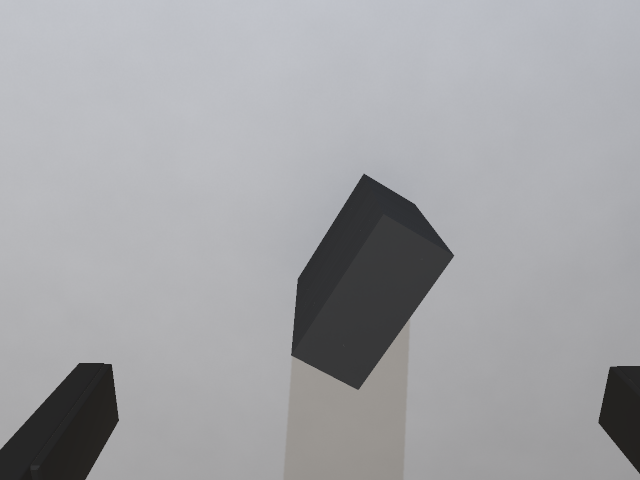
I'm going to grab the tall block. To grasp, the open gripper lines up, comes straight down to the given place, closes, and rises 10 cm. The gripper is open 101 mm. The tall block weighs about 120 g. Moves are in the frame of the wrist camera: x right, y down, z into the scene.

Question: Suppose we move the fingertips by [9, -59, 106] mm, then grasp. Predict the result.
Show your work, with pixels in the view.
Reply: Open fingertips: [238, 171] and [483, 174]
Their height above the table: 32 mm
Way in: clear.
The fingers overlap it by 42 mm from their tips.
They only catch its edge, so the first finger pushes it aside.
Answer: A finger catches its edge, and pushes it aside.
